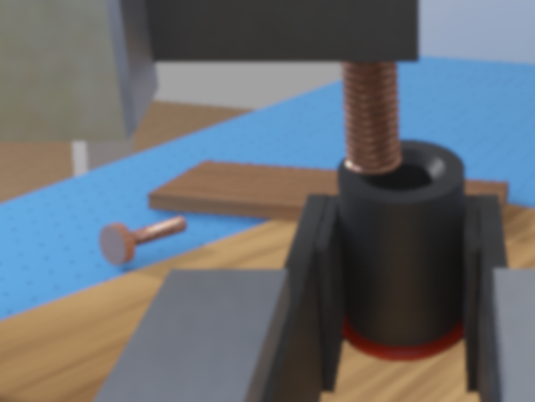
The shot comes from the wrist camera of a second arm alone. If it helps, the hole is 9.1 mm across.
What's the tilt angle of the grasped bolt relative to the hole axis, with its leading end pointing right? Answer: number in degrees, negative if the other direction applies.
0
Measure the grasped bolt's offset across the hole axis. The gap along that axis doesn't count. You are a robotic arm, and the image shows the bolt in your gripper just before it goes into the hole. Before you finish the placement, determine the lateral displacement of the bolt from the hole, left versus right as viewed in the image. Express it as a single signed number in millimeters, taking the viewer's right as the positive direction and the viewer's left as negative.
-4.0 mm
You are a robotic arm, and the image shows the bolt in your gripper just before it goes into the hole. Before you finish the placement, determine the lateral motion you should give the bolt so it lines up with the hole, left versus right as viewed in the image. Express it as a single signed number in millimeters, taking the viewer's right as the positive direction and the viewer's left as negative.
+4.0 mm
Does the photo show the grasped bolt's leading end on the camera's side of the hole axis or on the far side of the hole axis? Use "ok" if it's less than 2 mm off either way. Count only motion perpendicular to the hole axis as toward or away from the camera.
ok
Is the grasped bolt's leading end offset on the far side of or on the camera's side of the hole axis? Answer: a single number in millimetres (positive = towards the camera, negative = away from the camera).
-0.9
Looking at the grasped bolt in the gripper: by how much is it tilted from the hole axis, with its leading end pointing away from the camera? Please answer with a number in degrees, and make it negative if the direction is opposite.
-2
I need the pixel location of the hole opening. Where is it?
(401, 168)
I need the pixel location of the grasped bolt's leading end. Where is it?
(373, 161)
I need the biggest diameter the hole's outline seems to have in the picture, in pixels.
64
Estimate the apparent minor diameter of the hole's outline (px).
31
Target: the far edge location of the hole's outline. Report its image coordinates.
(400, 153)
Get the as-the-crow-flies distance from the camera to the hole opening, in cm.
13.2 cm
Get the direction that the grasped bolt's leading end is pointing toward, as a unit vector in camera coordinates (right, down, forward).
[0.00, 0.89, 0.45]
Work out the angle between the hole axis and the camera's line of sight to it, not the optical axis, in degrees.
60
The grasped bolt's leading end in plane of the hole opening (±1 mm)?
yes
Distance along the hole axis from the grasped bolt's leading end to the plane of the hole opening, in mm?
0.8 mm
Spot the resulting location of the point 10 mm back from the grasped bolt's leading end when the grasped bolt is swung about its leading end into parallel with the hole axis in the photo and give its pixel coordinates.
(370, 98)
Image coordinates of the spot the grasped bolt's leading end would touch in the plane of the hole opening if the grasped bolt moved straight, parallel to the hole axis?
(373, 166)
